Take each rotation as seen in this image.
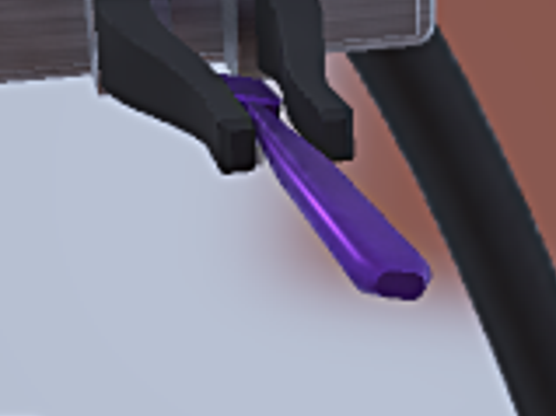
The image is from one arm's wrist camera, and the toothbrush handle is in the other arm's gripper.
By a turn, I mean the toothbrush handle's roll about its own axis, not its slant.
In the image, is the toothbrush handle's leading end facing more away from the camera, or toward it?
toward
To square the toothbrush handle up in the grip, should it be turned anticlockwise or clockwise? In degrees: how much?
anticlockwise, 14°
